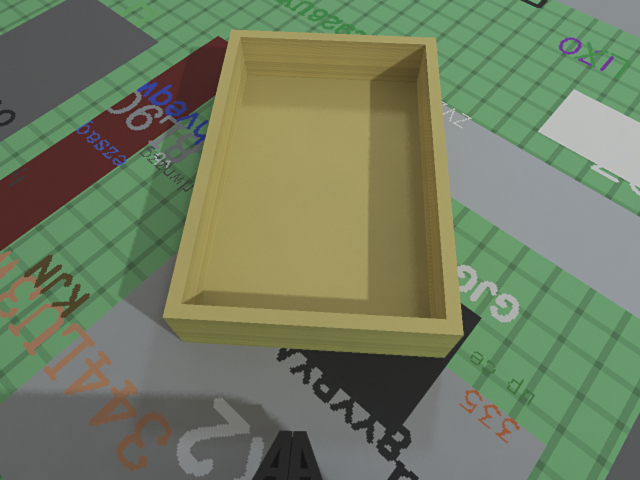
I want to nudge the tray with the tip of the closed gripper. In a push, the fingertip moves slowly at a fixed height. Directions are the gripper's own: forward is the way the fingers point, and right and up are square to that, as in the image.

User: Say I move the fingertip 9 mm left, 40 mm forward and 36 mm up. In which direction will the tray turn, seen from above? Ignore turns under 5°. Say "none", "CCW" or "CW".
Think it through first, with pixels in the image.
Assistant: The push goes from (293, 450) to (271, 258).
In the image, it goes mostly up.
The center of mass is at (323, 179).
The push's line passes left of the center of mass.
Pushing up, left of the center of mass, turns it clockwise.
Answer: CW

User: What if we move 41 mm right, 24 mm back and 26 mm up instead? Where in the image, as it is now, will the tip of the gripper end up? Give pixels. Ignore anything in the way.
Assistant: (508, 436)

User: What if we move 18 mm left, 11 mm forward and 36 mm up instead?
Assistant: (225, 297)
